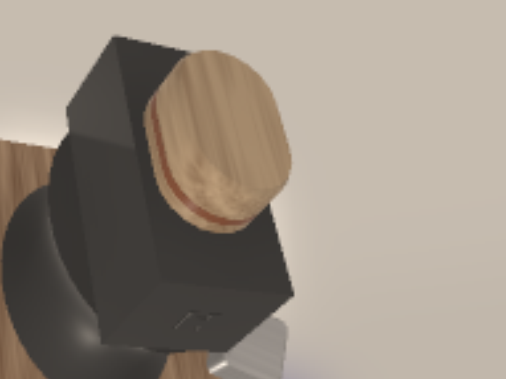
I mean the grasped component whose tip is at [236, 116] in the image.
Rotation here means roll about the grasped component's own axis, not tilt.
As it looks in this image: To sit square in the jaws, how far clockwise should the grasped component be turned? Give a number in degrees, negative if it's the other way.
19

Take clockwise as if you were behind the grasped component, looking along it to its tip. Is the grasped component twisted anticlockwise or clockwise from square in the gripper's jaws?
Clockwise
